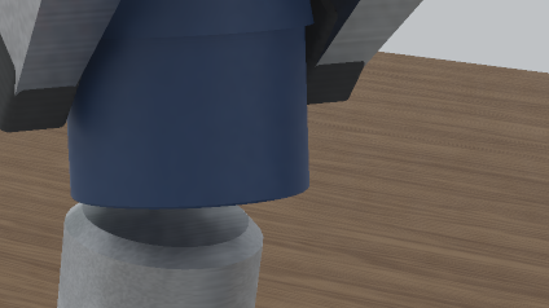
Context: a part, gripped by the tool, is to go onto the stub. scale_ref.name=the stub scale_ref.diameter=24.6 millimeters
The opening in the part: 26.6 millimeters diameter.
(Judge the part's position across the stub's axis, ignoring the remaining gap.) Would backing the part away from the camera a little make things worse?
No
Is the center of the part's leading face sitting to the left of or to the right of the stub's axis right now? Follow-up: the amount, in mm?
2.7 mm right
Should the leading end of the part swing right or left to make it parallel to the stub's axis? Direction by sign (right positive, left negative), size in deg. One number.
-8
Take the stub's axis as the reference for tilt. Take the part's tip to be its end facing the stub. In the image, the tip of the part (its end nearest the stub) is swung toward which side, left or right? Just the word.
right
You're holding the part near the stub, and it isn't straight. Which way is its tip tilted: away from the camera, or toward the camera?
toward
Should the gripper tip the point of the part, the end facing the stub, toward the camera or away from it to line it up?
Away from it
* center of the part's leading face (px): (190, 192)
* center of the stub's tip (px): (165, 213)
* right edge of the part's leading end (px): (309, 187)
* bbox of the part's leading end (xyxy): [72, 176, 309, 209]
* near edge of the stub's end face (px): (161, 246)
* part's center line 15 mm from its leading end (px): (184, 66)
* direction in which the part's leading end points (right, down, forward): [0.05, 0.98, 0.19]
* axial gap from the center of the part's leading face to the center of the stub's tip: 5.1 mm
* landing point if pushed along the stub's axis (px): (185, 231)
